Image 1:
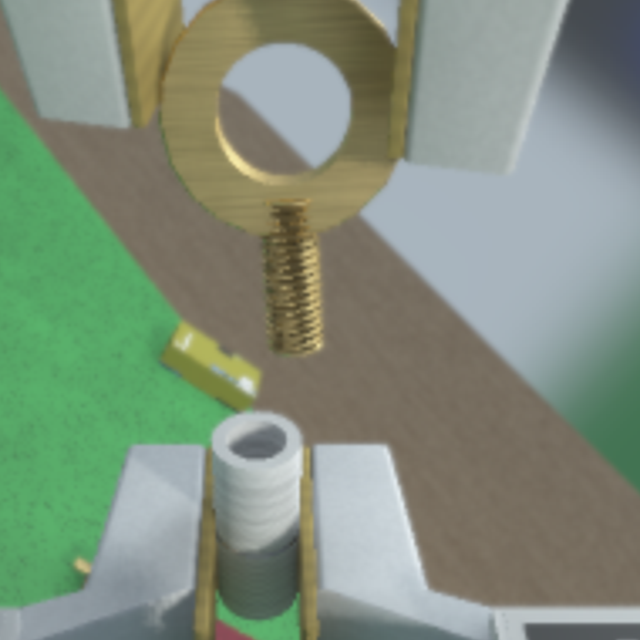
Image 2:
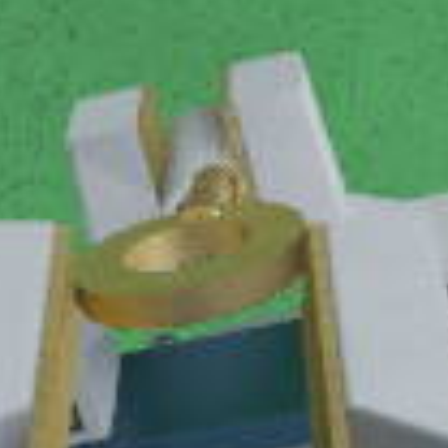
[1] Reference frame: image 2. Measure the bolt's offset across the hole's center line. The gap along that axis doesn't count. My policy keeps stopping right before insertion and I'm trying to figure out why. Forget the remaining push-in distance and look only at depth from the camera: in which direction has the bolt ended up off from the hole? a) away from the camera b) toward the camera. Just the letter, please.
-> b

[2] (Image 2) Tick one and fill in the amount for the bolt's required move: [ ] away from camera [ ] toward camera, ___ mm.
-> Away from camera, 8 mm

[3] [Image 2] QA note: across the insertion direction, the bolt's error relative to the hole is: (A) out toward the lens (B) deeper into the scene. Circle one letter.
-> A

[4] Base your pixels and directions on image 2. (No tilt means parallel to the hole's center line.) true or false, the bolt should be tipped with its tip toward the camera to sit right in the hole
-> true

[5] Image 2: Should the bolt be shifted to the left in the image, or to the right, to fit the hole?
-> It should be shifted to the left.

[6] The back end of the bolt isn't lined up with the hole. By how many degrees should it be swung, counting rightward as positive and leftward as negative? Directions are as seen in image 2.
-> +6°
